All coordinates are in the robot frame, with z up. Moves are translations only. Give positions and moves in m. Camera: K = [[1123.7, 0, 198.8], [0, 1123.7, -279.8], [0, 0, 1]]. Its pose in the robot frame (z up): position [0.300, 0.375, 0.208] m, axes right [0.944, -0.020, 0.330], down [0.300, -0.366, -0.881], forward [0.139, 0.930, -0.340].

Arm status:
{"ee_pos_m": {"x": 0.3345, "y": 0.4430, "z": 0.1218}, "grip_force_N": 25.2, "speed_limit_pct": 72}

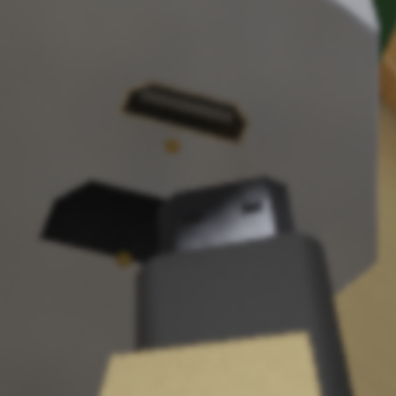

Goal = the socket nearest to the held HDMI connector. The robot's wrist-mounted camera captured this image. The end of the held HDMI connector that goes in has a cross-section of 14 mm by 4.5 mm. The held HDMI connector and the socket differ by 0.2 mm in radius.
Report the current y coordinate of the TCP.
0.4430

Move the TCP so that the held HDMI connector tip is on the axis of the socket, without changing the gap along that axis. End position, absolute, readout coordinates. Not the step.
{"x": 0.3306, "y": 0.4430, "z": 0.1219}

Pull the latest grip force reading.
25.2 N
